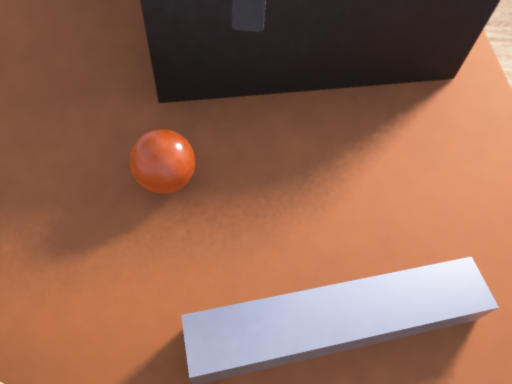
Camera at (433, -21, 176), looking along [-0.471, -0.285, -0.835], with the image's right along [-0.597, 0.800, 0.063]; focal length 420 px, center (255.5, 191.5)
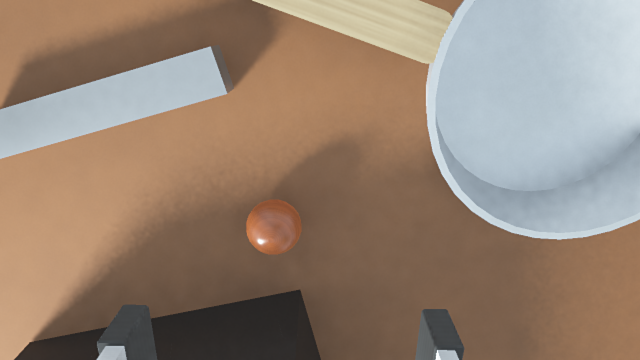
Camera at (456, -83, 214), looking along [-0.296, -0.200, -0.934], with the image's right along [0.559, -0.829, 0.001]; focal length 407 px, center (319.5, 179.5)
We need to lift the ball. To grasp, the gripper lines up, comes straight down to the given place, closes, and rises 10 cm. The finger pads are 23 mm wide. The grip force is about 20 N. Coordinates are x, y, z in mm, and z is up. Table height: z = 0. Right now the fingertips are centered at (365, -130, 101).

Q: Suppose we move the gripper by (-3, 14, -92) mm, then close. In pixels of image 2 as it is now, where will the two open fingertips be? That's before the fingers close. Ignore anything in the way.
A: (191, 209) and (357, 212)

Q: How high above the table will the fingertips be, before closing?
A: 9 mm

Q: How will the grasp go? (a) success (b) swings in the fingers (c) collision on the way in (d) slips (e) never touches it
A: a

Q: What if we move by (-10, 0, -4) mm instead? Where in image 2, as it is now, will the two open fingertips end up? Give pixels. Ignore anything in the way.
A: (146, 345) and (398, 348)

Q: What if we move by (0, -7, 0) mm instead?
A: (172, 344) and (433, 347)

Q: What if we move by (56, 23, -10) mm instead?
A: (176, 164) and (463, 169)

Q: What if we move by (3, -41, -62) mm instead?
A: (275, 280) and (455, 282)

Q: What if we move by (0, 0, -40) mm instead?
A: (188, 270) and (397, 273)

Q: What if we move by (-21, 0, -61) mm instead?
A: (182, 275) and (364, 278)

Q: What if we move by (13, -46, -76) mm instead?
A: (296, 256) and (468, 258)

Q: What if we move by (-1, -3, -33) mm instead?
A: (190, 285) and (406, 288)
